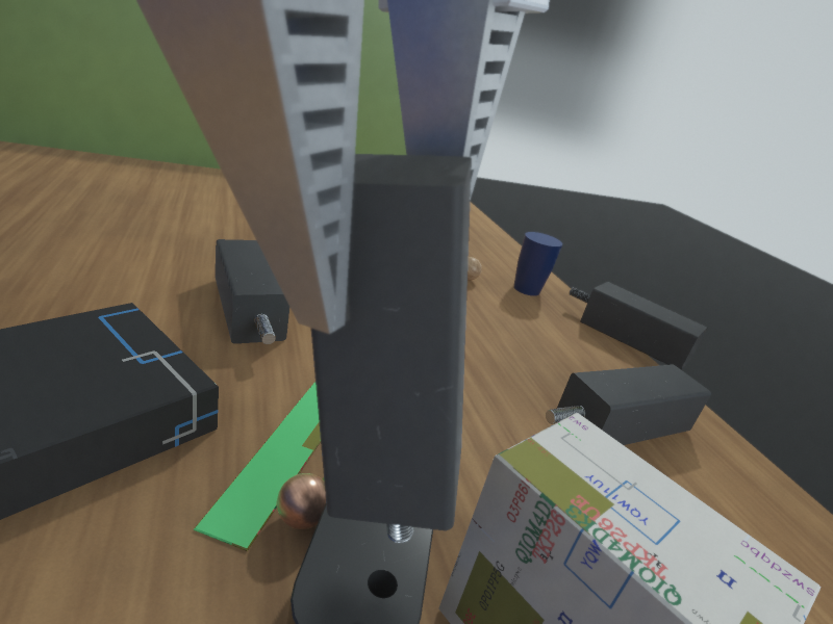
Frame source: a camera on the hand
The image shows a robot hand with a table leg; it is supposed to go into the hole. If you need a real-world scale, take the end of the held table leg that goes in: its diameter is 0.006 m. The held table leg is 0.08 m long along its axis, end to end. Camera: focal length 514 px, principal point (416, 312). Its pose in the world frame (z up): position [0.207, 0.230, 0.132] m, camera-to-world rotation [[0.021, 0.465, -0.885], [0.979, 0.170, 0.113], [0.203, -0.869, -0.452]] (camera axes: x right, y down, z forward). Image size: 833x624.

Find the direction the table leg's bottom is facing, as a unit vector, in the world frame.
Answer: [0.02, 0.20, -0.98]

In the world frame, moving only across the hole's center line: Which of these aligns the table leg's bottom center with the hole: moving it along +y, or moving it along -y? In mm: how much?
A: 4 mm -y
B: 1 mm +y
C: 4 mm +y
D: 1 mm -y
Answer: D

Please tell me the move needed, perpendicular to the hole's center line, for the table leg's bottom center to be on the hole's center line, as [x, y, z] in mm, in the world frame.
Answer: [3.1, -1.5, 0.0]

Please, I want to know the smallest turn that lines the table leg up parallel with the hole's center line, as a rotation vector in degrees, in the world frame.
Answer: [-12, 1, 0]

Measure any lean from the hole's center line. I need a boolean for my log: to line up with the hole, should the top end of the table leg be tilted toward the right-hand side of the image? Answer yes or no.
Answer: yes

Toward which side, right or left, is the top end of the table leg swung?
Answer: left

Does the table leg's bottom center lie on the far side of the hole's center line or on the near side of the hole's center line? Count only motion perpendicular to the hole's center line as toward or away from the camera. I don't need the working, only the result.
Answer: far side

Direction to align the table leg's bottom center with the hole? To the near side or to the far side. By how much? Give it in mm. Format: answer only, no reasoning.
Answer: 3 mm to the near side

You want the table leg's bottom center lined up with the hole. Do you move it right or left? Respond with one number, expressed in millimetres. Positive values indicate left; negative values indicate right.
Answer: 1

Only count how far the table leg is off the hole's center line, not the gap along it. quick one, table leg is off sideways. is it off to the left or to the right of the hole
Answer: to the right

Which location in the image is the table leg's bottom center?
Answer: (400, 532)

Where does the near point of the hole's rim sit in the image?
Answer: (378, 597)

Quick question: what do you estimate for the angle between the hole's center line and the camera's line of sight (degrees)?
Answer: 35

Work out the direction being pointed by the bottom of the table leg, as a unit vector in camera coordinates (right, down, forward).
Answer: [0.00, 0.90, 0.44]

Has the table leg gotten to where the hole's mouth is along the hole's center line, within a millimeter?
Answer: no

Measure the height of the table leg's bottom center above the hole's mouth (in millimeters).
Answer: 14

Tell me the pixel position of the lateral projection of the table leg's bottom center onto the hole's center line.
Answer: (393, 543)

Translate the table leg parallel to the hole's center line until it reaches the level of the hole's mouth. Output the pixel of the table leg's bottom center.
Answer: (389, 572)
